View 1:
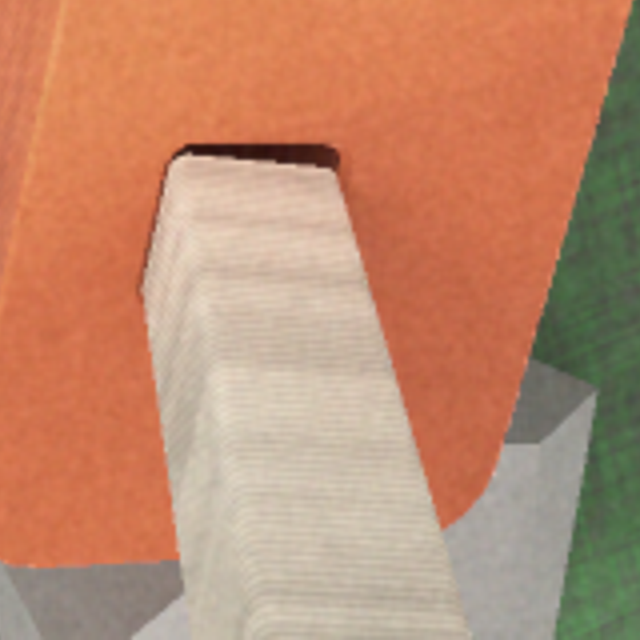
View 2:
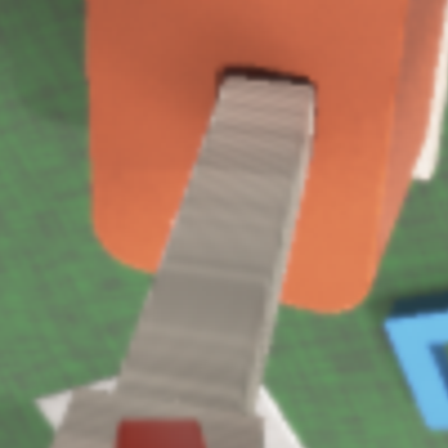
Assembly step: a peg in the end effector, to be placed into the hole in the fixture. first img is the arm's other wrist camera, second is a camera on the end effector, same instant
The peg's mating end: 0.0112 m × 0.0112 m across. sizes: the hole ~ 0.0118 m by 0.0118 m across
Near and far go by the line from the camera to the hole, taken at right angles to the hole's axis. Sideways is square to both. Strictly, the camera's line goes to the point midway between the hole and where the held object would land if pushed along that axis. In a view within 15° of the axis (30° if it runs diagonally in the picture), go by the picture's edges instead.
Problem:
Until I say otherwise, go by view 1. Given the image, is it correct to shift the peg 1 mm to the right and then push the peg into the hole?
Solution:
Not yet. Tilt the peg's rear end 6.3 degrees to the right and 5.8 degrees away from the viewer, pivoting on its tip. Then make that move, and slide it straight in.

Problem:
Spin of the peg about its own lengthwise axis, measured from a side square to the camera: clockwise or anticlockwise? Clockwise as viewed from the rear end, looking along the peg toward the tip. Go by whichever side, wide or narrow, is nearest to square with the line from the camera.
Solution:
clockwise
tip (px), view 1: (240, 236)
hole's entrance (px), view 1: (245, 227)
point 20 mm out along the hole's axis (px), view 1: (338, 451)
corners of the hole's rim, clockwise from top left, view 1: (177, 149), (347, 151), (309, 300), (142, 303)
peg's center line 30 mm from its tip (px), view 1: (316, 591)
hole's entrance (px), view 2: (264, 115)
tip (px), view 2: (267, 121)
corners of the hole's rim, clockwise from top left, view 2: (221, 65), (314, 81), (307, 165), (217, 147)
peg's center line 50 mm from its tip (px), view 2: (186, 405)
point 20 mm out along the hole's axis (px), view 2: (212, 197)
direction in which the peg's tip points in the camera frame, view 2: [0.23, -0.55, 0.80]
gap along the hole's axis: 1 mm
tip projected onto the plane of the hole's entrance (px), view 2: (269, 117)
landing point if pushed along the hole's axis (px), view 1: (235, 225)
